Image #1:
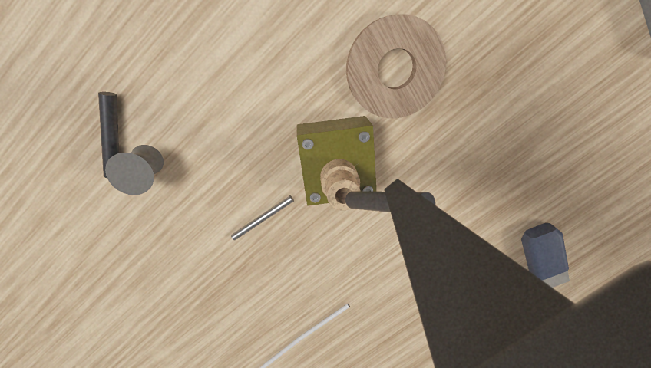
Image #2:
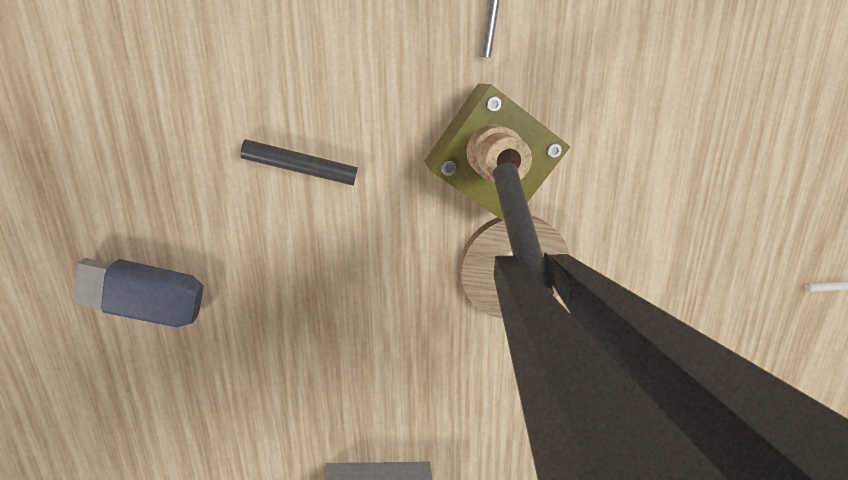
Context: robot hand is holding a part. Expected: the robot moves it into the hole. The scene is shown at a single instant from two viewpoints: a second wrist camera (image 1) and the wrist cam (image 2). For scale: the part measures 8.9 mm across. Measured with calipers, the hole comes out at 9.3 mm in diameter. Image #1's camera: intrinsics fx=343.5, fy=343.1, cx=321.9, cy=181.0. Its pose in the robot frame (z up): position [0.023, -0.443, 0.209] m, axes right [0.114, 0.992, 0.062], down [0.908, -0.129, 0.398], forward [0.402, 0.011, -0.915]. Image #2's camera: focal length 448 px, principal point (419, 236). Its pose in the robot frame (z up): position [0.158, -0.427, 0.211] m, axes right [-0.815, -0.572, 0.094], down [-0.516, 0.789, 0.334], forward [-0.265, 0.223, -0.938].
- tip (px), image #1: (352, 199)
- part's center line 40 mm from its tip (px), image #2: (530, 264)
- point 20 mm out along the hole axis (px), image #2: (526, 172)
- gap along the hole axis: 4.8 mm
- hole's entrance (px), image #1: (344, 195)
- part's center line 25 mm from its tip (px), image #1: (383, 201)
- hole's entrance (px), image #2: (508, 161)
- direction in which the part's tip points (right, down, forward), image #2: [-0.08, -0.80, 0.60]
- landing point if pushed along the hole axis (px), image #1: (351, 195)
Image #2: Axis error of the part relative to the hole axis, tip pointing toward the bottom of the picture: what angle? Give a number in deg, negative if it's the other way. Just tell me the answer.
-34
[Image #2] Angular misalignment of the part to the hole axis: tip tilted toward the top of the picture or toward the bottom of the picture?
up
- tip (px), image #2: (504, 171)
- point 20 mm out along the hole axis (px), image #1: (349, 214)
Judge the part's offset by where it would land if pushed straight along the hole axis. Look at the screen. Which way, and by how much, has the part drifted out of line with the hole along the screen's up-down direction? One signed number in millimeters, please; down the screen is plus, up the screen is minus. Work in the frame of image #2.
+2.9 mm
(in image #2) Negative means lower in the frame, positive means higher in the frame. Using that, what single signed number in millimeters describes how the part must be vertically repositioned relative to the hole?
+2.9 mm
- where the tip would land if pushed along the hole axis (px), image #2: (501, 169)
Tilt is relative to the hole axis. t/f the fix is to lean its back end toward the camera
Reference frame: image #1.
false
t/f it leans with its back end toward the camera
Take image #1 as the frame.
true
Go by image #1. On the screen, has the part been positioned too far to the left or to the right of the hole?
It has been positioned too far to the right.
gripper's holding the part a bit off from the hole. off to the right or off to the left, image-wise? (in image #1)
to the right
